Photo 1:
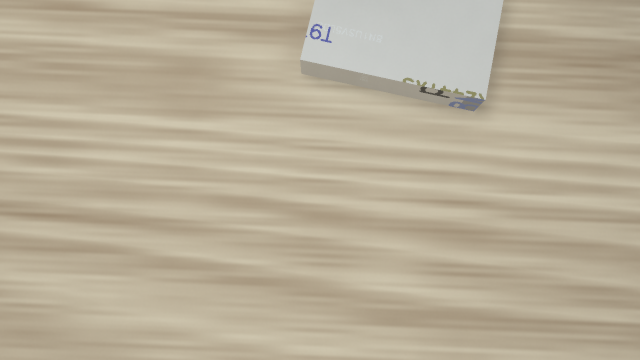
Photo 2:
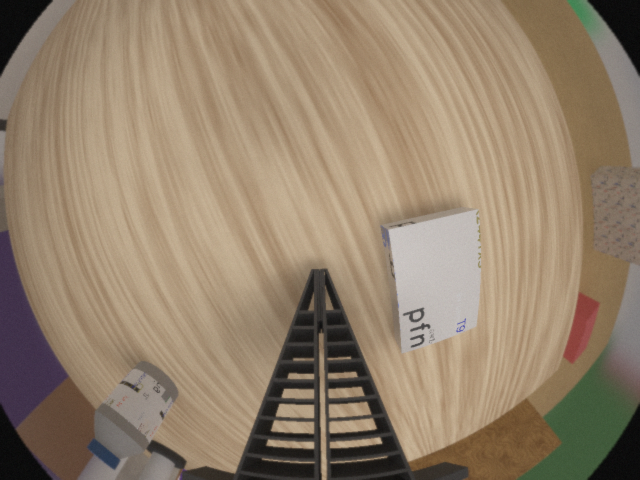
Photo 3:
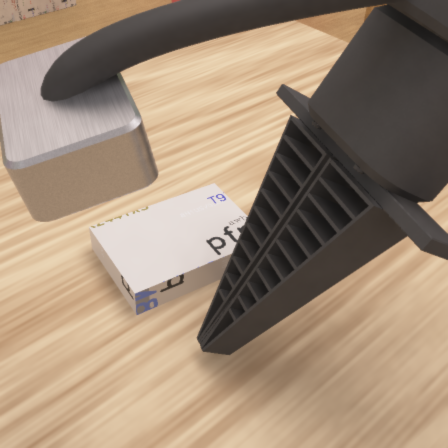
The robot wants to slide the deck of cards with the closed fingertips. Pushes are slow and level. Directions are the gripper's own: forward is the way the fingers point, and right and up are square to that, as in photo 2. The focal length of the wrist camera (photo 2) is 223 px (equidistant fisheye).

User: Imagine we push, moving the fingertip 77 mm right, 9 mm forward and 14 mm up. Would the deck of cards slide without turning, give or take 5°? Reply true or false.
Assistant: false

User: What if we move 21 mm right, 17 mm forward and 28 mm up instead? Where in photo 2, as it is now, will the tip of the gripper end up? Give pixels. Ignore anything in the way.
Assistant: (355, 220)

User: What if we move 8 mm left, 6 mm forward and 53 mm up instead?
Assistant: (296, 194)

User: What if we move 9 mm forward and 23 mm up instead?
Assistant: (318, 238)
